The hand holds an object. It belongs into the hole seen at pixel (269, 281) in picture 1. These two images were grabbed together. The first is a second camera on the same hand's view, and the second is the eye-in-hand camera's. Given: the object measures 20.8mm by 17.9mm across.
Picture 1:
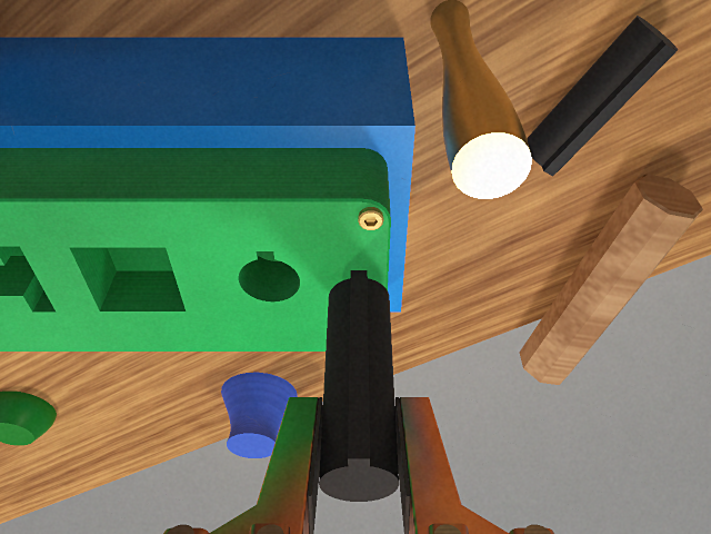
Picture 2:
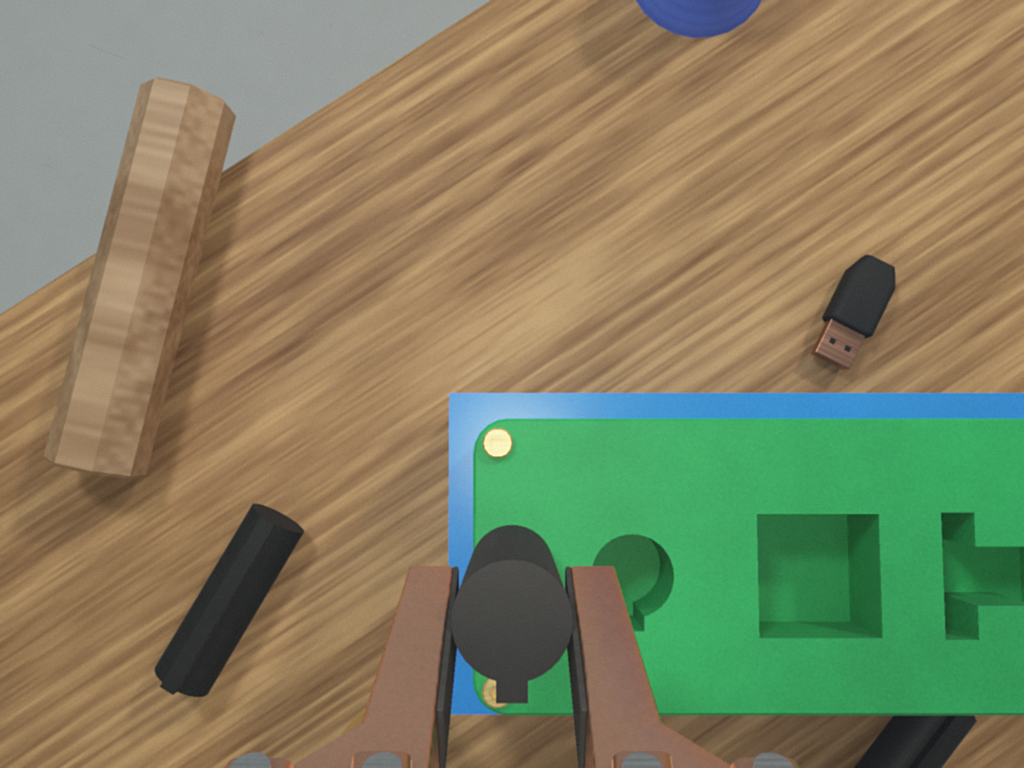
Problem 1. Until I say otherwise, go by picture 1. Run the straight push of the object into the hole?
Not yet. Shift the object 26.6 mm to the left. Then slide it straight in.
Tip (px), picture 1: (358, 298)
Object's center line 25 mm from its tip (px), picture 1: (358, 369)
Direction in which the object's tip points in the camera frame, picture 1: [0.00, -0.70, 0.71]
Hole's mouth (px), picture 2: (632, 576)
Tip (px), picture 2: (512, 567)
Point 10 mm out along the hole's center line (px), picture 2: (639, 583)
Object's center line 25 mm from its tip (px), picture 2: (512, 586)
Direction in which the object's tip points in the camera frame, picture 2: [0.00, 0.07, 1.00]
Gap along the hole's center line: 4.7 mm
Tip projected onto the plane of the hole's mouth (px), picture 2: (512, 563)
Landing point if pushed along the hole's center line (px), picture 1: (358, 287)
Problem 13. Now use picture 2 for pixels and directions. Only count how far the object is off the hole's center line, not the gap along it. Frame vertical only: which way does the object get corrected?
Toward the bottom
